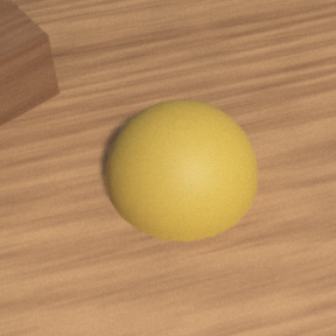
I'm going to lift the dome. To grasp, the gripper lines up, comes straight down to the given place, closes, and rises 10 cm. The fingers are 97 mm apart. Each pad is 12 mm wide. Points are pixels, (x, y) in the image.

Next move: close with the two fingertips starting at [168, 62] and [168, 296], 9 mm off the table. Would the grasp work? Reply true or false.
true
